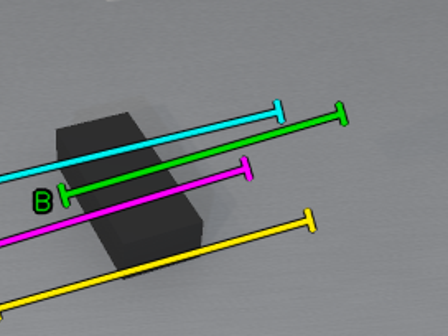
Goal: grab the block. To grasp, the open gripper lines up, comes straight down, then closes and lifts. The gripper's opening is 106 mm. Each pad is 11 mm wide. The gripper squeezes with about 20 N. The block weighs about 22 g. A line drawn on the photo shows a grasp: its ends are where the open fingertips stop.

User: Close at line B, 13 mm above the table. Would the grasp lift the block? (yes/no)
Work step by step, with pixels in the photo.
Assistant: Open fingertips: (63, 195) and (341, 113)
Way in: clear.
The fingers overlap it by 3 mm from their tips.
Width at the pads: 26 mm
Once gripped, the pads press on it head-on.
Weight: about 22 g
Center of mass: (125, 191), 1 mm horizontally from the middle of where it's gripped
The pads can hold that.
Answer: yes
